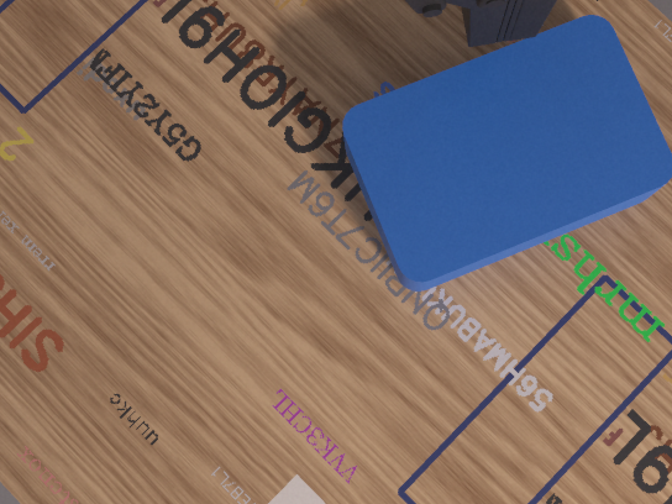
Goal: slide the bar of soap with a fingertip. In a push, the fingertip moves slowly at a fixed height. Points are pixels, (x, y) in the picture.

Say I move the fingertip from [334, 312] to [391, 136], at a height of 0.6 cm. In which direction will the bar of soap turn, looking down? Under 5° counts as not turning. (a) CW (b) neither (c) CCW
a
